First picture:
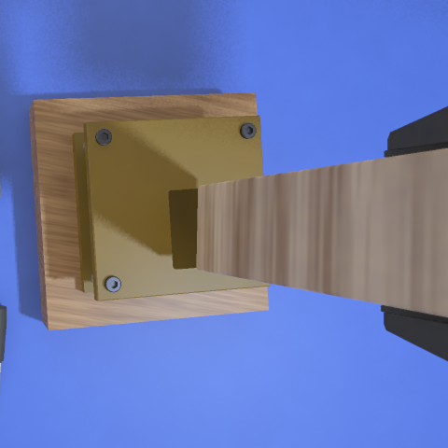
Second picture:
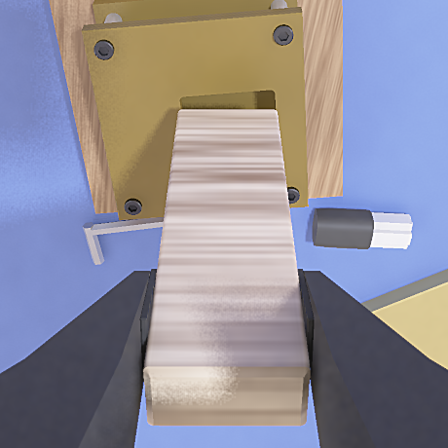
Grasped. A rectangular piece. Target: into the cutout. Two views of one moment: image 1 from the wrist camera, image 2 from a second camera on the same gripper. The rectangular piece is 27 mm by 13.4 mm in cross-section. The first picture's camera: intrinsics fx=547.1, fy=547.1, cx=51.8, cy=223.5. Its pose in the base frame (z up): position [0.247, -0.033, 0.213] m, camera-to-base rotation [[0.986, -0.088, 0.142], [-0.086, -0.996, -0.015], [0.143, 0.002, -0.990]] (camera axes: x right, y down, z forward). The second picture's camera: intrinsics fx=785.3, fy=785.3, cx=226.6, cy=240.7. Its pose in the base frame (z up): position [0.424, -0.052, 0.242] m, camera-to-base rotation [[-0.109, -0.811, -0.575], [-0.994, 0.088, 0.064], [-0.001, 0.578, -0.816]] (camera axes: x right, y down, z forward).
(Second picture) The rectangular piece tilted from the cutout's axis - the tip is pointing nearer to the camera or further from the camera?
further

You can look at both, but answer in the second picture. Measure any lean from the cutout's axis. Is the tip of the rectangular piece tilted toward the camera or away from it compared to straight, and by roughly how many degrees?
Away from the camera, 2°

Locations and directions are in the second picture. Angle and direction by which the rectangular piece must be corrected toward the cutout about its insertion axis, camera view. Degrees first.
5° counterclockwise

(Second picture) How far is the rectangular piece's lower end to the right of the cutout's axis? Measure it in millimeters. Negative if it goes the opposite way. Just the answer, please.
-0.3

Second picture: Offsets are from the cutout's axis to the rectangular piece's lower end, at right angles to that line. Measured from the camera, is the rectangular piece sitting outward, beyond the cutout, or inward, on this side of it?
Inward

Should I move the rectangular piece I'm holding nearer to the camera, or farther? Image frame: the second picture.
I should move it farther.
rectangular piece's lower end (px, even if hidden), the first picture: (214, 228)
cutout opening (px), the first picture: (189, 228)
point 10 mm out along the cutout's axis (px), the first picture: (201, 228)
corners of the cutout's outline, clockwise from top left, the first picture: (168, 189), (206, 187), (211, 266), (173, 269)
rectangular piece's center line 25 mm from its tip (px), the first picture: (258, 228)
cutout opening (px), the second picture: (228, 115)
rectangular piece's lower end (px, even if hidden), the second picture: (227, 130)
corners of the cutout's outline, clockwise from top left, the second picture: (179, 97), (274, 89), (277, 133), (184, 140)
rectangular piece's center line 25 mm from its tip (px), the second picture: (227, 173)
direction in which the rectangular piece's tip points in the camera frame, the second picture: [0.00, -0.54, 0.84]
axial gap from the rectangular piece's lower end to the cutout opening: 14.4 mm
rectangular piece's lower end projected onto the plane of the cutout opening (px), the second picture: (227, 107)
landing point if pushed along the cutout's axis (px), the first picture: (196, 227)
